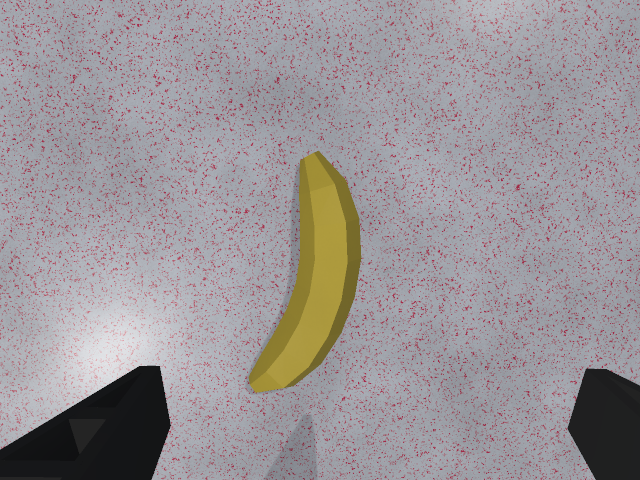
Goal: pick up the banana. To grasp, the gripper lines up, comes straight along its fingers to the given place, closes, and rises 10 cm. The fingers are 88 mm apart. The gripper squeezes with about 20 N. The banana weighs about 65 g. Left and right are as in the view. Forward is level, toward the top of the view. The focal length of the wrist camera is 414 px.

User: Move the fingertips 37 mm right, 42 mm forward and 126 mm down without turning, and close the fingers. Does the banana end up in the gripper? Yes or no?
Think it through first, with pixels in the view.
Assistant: Open fingertips: (328, 190) and (504, 190)
Their height above the table: 16 mm
Way in: a finger hits the banana at (329, 212).
Answer: No
